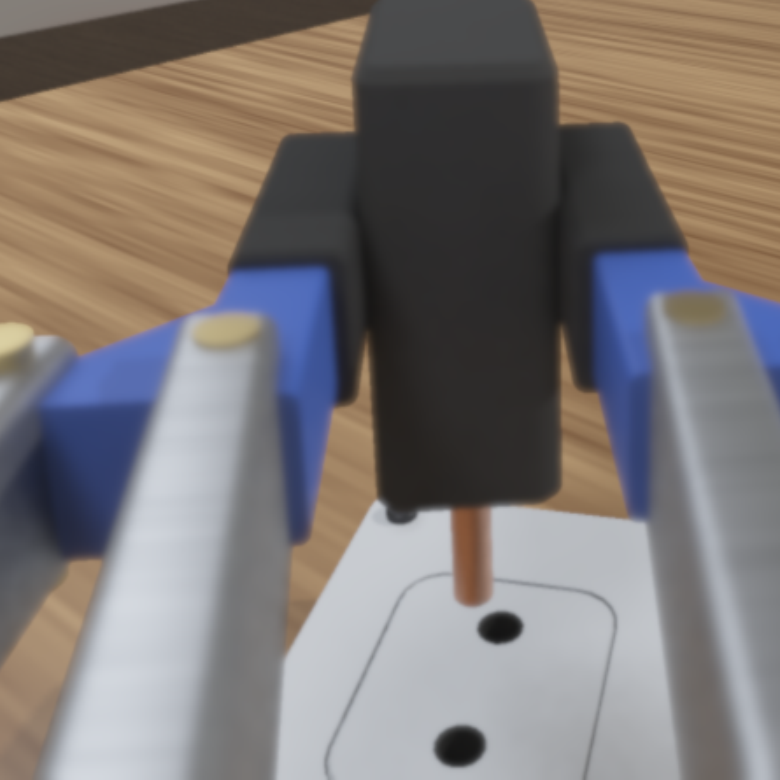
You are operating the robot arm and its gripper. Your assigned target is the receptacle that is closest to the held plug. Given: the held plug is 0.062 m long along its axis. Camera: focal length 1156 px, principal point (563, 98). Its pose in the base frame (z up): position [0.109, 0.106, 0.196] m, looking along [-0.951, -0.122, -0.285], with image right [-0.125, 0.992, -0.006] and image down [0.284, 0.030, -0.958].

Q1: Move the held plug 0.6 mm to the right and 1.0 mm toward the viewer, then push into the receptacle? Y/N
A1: No. Twist the held plug 17 degrees clockwise, as seen from its tail end. Then make that move, and guide it straight in.
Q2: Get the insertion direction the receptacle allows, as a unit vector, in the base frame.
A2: [0.00, 0.00, -1.00]
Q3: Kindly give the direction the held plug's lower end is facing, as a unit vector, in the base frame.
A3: [0.00, 0.00, -1.00]
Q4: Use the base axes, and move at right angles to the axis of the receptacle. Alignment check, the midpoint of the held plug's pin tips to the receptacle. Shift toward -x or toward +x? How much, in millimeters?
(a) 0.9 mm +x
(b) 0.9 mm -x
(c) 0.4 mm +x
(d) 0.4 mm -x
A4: a
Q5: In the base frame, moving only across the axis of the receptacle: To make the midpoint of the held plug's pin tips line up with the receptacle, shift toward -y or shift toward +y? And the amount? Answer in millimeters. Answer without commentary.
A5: +y, 0.8 mm
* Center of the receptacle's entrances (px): (481, 682)
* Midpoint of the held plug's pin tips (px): (471, 540)
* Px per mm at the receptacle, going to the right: 8.2
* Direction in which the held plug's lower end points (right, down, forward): [0.01, 0.96, 0.29]
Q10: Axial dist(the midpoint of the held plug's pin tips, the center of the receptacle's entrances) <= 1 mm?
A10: No
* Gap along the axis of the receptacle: 19.7 mm
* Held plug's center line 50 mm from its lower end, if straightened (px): (458, 138)
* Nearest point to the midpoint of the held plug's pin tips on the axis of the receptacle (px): (477, 546)
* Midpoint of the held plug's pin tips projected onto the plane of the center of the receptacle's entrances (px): (476, 676)
